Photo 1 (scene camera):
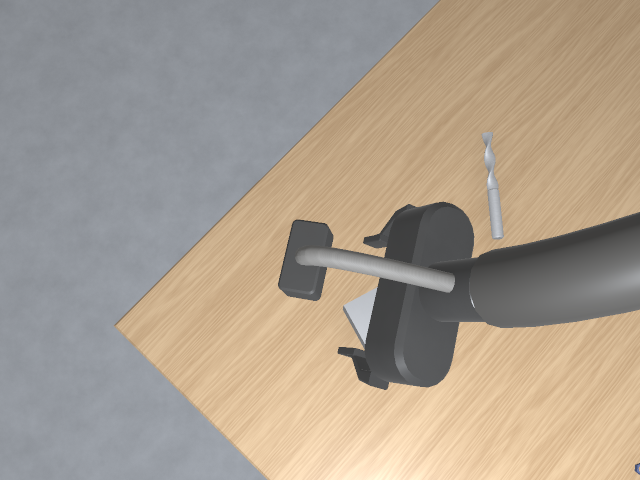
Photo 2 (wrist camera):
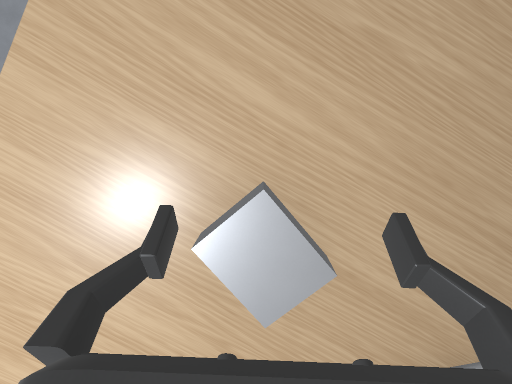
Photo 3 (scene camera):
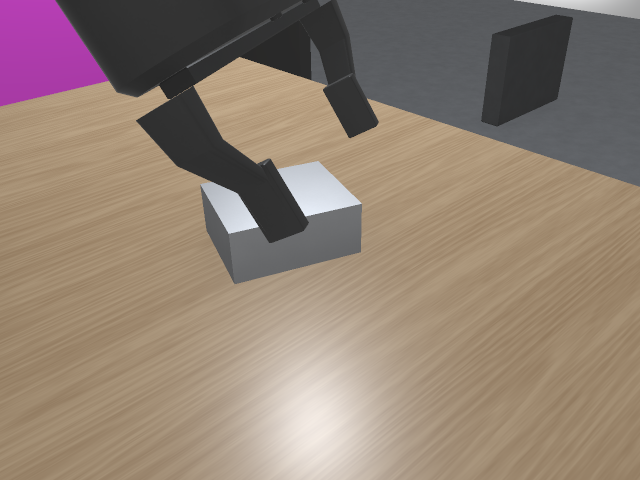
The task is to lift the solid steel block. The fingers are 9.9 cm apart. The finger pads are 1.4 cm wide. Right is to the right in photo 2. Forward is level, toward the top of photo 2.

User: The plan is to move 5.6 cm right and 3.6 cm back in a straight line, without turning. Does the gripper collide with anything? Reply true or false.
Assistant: false
